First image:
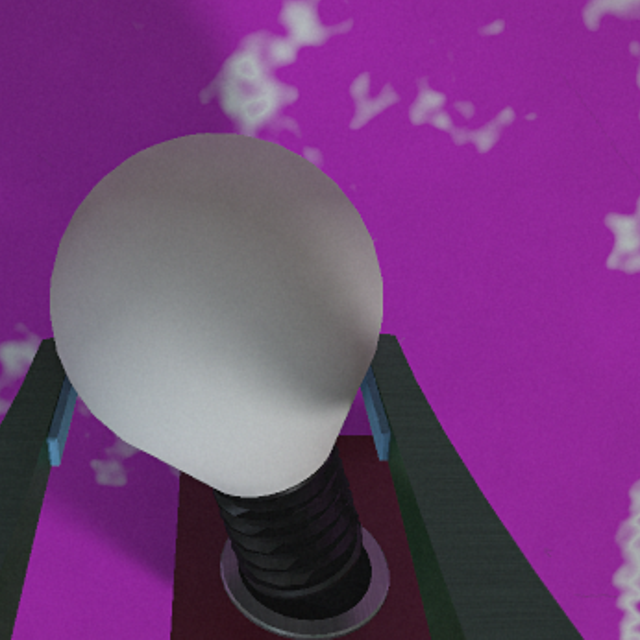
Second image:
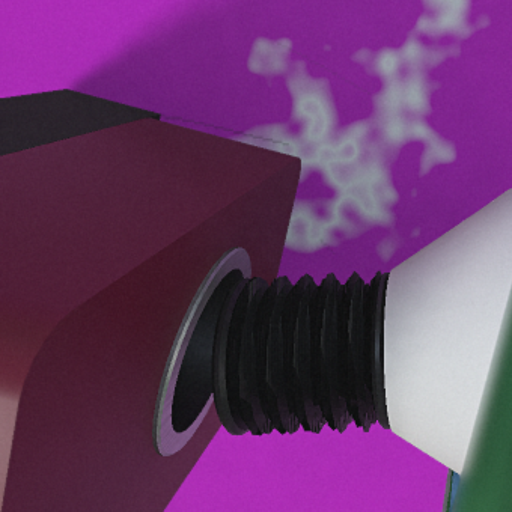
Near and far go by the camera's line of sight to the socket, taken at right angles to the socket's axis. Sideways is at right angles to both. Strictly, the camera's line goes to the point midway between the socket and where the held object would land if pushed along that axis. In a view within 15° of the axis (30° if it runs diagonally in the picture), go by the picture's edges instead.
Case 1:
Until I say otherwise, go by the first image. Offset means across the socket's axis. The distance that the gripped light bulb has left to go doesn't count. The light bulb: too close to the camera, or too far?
Too close
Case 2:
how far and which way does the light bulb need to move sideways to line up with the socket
0.7 mm right
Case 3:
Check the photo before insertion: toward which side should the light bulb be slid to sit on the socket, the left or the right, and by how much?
The right, 0.7 mm
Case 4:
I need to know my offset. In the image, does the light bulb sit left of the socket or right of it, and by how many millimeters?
Left of it, 0.7 mm
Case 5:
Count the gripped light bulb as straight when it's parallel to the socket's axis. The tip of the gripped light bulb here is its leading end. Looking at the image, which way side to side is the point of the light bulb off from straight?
Right
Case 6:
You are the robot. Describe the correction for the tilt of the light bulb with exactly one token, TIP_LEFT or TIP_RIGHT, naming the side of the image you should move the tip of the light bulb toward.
TIP_LEFT
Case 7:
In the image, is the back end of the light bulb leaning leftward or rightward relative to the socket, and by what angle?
Leftward, 17°
